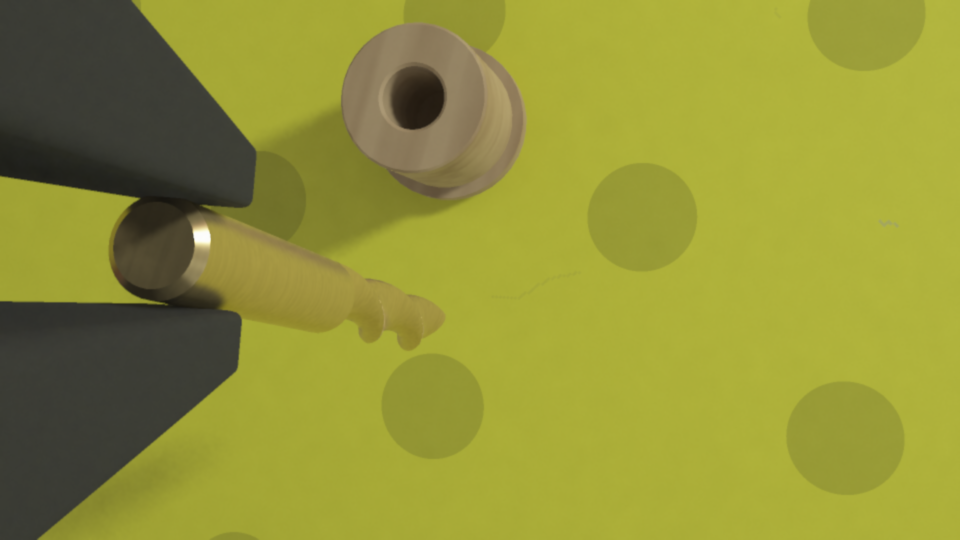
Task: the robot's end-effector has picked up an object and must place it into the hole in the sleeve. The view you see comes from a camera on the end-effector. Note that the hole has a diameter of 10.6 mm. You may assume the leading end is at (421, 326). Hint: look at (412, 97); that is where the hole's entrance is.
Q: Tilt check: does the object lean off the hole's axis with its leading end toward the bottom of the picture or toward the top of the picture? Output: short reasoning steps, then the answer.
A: Leading end at (421, 326)
50 mm back along its center line: (323, 296)
If it were straight, that would be at (314, 336)
The difference has a component of 40.0 px toward the top of the picture
At about 8.53 px/mm, that's 40.0 / 8.53 = 4.7 mm
Its tail end leans asin(4.7 / 50) = 5° that way, so its leading end points toward the bottom of the picture
Answer: Down

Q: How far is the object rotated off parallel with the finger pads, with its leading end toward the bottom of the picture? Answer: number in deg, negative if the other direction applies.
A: 5

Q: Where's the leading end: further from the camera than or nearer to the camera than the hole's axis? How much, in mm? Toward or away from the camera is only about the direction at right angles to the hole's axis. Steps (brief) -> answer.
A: Leading end at (421, 326), hole at (412, 97)
Gap along the axis ≈ 2.8 mm
Pushed straight in, it lands at (425, 325)
Its miss has a component of 79.5 px nearer to the camera
Scale that way ≈ 5.91 px/mm
Offset = 79.5 / 5.91 = 13.5 mm
Answer: Nearer, 13.5 mm

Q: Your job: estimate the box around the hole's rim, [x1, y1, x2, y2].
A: [381, 65, 443, 129]

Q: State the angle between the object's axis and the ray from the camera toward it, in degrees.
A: 14 deg

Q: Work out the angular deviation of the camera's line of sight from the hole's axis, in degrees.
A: 18 deg

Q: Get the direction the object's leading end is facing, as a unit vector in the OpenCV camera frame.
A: [0.18, 0.12, 0.98]
